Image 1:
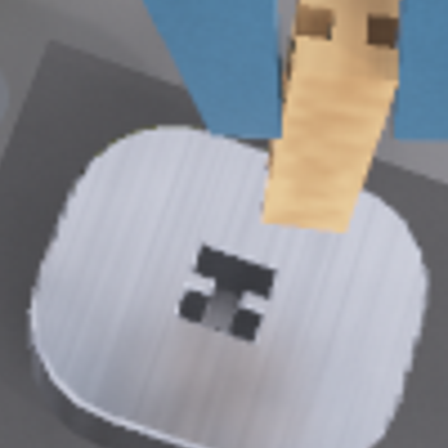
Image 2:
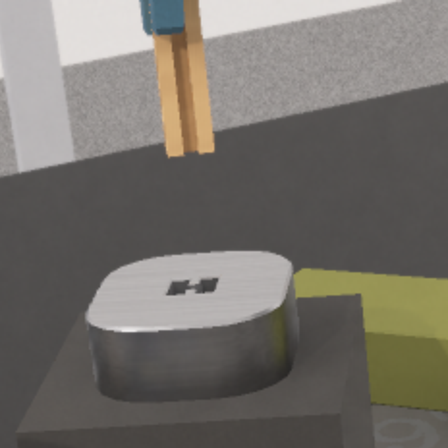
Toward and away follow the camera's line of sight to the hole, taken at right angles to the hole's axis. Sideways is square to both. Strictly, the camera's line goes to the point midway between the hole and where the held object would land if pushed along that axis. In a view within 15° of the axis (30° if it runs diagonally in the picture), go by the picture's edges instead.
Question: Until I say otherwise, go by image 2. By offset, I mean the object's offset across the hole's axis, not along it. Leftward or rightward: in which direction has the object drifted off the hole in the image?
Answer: Rightward
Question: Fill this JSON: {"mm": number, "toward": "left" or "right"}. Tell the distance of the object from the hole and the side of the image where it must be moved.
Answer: {"mm": 2.6, "toward": "left"}
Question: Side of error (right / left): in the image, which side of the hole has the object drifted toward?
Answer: Right
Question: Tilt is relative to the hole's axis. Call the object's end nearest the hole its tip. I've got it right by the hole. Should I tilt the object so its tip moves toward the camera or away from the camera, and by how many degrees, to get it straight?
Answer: Tip away from the camera, 4°
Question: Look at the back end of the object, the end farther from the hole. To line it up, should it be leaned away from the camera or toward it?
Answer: Toward it
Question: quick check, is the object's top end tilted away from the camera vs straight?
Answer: yes
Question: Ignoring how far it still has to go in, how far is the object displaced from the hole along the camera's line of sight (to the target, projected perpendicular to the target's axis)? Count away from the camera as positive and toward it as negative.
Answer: -4.1 mm
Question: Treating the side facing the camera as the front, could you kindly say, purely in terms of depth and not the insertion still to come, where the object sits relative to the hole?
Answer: In front of it
